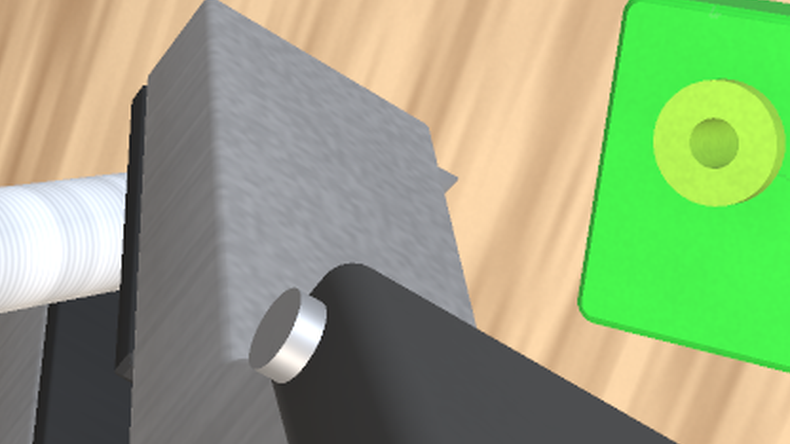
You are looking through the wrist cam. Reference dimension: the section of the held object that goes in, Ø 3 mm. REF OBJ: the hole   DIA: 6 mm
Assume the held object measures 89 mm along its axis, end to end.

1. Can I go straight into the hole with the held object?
Yes. It's lined up and straight, so guide it straight in.

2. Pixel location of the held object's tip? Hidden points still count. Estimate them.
(456, 178)

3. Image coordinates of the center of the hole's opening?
(714, 143)

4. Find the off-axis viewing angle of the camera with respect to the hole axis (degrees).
20.6 degrees

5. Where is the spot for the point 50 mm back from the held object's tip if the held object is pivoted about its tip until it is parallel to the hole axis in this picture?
(155, 225)

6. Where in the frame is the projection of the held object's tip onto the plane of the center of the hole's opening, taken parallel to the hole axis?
(709, 138)
